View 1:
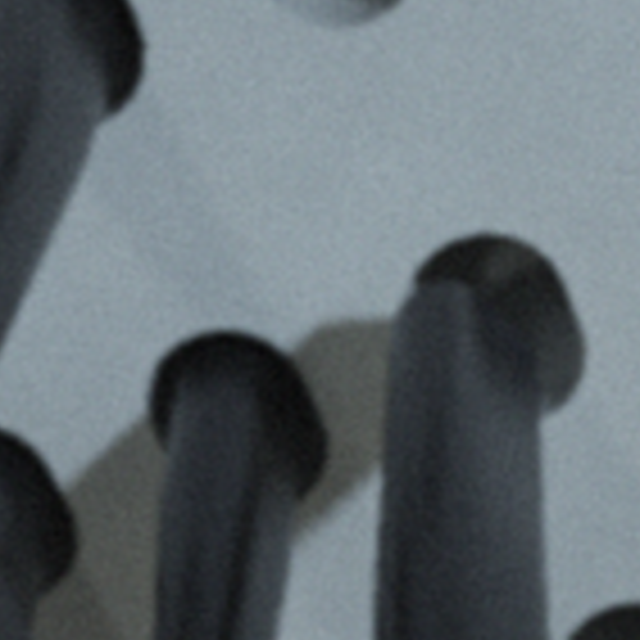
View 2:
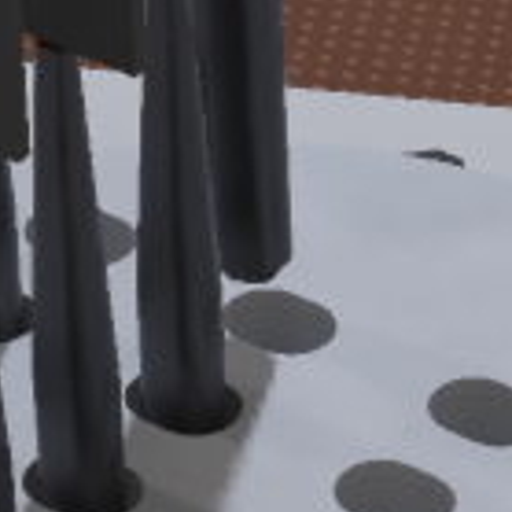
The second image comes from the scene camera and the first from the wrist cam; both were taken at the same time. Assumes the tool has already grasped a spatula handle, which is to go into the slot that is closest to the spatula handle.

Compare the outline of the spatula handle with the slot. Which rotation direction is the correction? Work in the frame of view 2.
Clockwise

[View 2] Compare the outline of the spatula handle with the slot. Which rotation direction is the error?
Counterclockwise

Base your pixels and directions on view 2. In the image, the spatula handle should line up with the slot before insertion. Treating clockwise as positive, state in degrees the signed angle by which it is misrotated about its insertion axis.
-22°

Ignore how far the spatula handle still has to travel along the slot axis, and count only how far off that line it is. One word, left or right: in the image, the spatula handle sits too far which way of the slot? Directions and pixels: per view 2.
left

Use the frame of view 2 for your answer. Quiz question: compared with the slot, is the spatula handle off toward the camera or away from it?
Away from it
